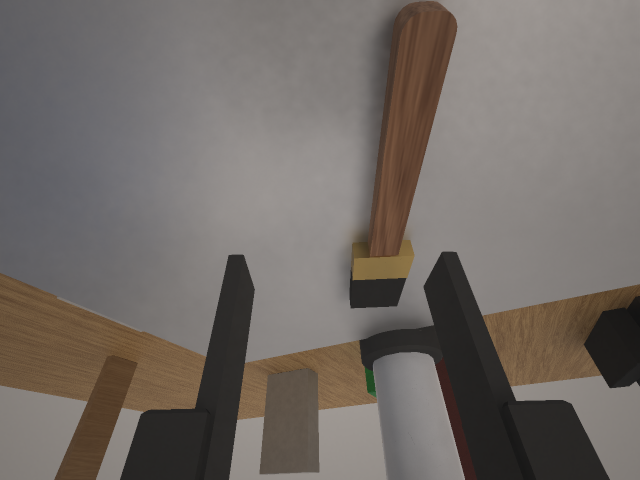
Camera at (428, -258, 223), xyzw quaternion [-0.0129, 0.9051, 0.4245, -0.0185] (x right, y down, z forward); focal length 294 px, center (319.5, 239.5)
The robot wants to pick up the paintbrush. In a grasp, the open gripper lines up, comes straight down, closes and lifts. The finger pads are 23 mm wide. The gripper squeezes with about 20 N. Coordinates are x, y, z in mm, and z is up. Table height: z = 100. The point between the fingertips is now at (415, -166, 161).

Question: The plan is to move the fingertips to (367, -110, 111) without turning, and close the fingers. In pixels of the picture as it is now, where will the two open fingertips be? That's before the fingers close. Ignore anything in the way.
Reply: (349, 255) and (455, 254)

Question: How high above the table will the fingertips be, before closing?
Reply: 11 mm

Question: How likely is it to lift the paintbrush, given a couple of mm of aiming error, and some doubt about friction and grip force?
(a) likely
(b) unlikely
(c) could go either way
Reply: c

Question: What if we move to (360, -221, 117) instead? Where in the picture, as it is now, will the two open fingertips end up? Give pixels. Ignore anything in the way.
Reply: (410, 71) and (609, 71)

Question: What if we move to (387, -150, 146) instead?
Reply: (322, 264) and (470, 262)
